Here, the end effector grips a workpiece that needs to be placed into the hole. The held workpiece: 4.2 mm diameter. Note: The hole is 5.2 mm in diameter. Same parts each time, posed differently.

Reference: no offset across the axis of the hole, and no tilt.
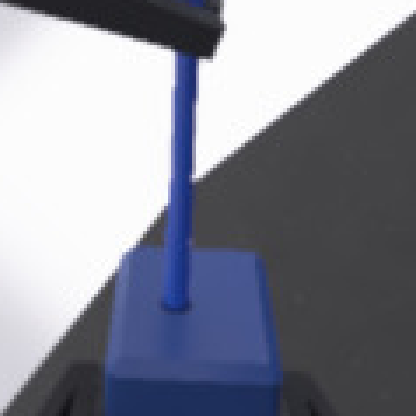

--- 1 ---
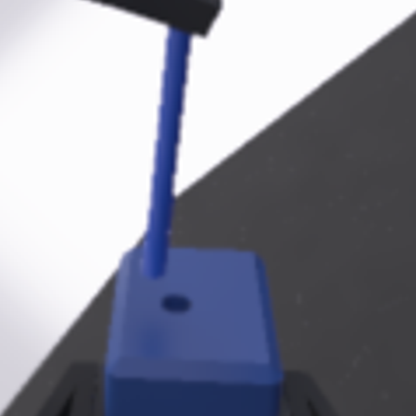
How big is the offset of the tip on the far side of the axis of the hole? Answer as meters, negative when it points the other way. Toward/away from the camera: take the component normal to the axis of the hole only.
0.0002
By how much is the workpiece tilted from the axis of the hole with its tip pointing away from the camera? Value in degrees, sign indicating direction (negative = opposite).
5
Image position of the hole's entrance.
(176, 303)
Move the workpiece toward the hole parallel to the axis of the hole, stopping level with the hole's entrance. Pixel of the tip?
(152, 301)

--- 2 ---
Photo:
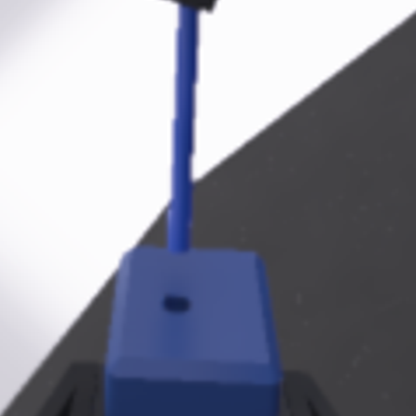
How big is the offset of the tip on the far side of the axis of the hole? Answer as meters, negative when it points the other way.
0.0109
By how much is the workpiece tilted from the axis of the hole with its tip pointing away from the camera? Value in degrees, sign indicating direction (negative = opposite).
0
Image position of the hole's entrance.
(176, 303)
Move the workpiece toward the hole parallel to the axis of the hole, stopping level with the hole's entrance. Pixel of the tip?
(177, 268)

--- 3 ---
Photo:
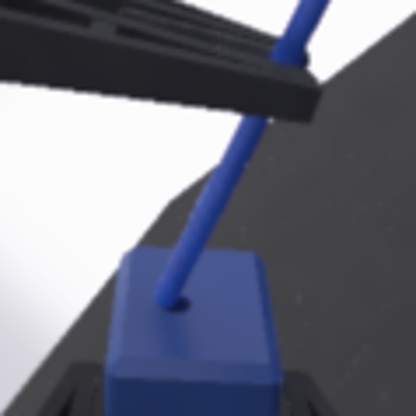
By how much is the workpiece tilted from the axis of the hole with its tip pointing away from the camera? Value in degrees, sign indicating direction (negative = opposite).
13
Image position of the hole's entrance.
(176, 303)
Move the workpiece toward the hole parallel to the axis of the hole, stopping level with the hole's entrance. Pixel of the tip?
(164, 302)

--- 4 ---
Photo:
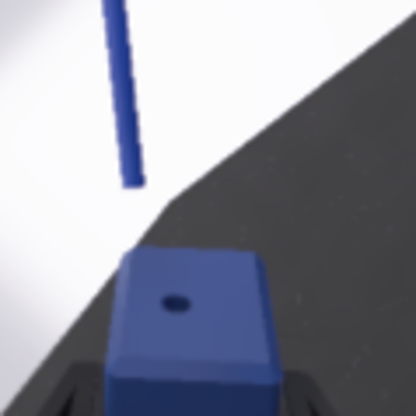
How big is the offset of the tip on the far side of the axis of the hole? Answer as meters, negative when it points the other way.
-0.0028
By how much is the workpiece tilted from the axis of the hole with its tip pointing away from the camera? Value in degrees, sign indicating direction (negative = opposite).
-15
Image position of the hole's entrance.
(176, 303)
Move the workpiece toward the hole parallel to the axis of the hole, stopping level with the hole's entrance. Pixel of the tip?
(131, 311)

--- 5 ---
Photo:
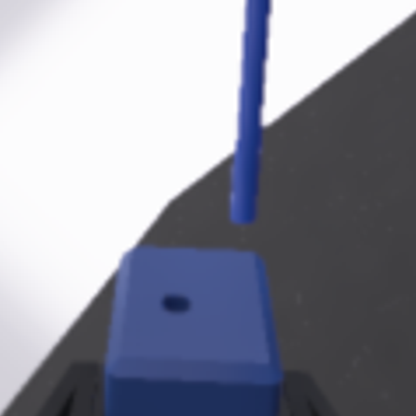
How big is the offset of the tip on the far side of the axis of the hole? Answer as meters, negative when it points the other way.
-0.0015
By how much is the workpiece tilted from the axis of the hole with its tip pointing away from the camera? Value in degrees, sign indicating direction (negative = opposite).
1
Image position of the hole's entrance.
(176, 303)
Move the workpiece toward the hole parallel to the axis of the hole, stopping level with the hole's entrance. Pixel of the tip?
(236, 313)
